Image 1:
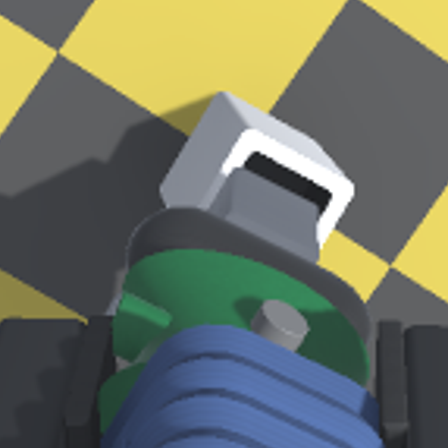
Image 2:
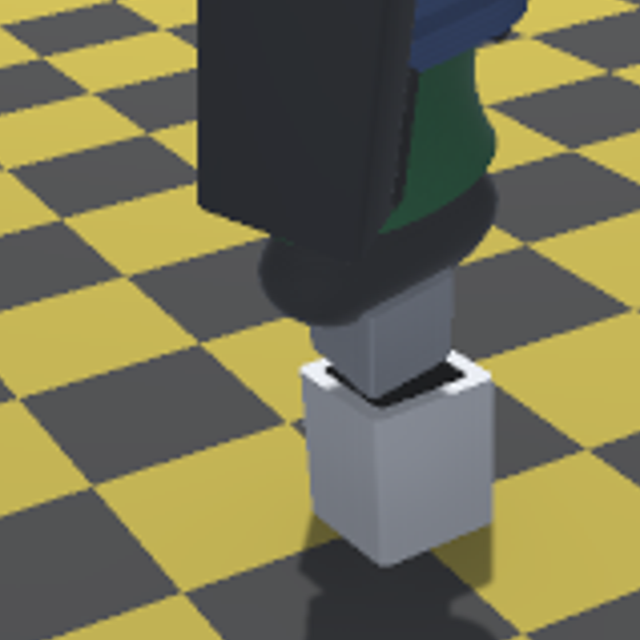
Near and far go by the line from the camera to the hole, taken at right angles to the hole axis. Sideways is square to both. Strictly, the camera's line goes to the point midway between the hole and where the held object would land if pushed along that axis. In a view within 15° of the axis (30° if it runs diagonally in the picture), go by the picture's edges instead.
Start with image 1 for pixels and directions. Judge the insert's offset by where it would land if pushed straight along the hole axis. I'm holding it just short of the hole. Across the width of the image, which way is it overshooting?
To the left.
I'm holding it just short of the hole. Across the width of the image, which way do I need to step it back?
To the right.
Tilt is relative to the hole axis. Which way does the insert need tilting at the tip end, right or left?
Left
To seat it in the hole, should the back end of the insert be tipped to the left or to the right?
right
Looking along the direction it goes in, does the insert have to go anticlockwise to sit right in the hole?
No
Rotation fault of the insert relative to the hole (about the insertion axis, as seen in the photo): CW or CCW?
CCW
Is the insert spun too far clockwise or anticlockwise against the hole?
anticlockwise
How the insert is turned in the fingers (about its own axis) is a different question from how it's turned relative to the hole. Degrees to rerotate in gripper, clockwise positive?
-29°
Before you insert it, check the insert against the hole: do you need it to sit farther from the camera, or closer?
Farther
